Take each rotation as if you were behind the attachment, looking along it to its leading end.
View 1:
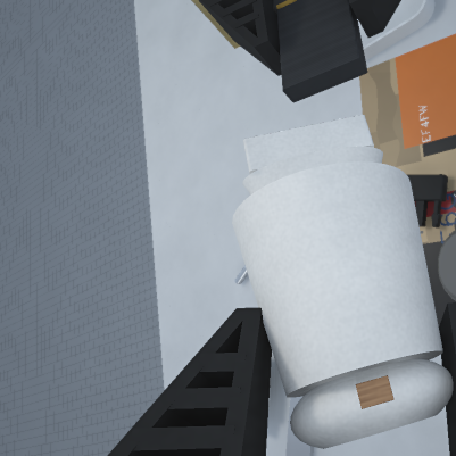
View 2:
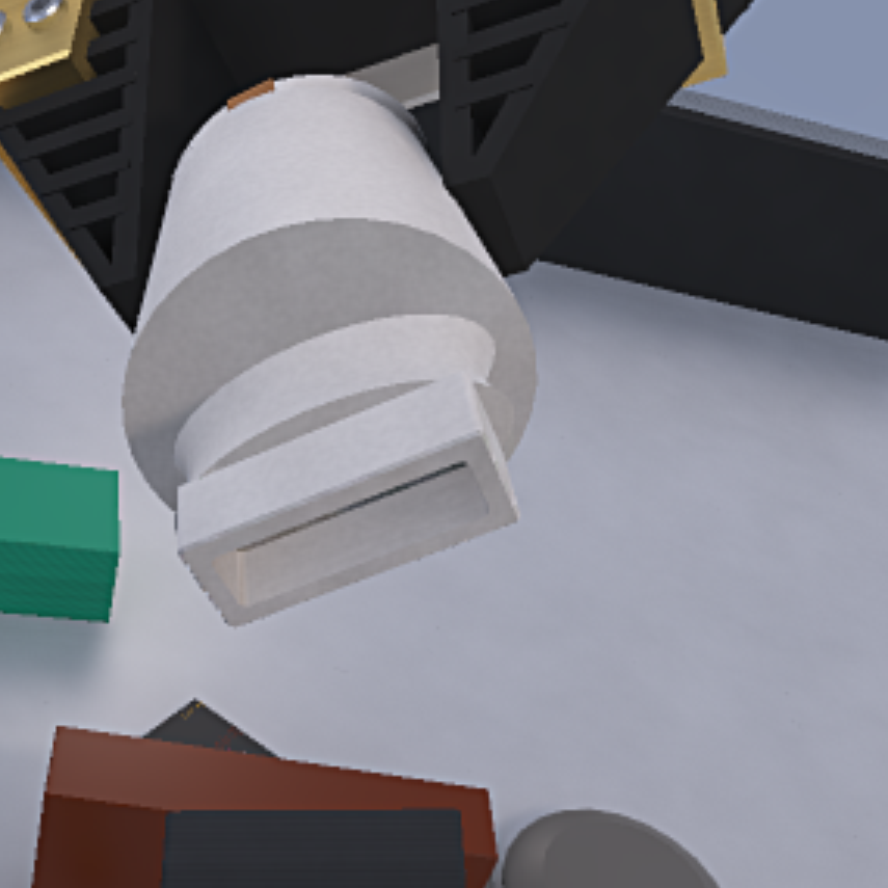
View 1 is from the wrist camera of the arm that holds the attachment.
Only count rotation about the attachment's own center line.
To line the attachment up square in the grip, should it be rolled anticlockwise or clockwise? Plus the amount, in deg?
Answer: Anticlockwise, 1.2°
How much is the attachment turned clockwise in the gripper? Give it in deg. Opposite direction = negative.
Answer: 1.2
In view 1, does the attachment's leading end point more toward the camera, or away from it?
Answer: Away
